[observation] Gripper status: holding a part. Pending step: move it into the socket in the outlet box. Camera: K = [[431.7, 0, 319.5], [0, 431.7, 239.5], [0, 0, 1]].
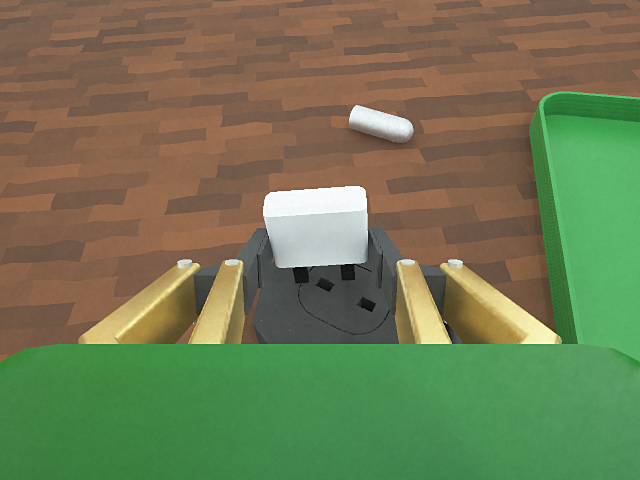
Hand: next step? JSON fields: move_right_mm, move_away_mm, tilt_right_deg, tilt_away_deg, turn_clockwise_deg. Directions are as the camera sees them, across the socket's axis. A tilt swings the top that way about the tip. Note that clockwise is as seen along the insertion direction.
{"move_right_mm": 9.5, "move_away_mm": -6.9, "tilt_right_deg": 4, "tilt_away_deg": -7, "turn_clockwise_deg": 30}
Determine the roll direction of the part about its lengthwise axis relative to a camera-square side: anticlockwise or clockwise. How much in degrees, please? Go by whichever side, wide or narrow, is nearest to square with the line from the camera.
6° clockwise
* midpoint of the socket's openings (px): (345, 294)
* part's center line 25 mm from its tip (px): (320, 242)
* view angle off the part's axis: 40°
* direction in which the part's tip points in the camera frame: [0.10, 0.71, 0.70]
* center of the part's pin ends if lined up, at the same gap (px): (345, 291)
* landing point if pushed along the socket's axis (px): (325, 281)
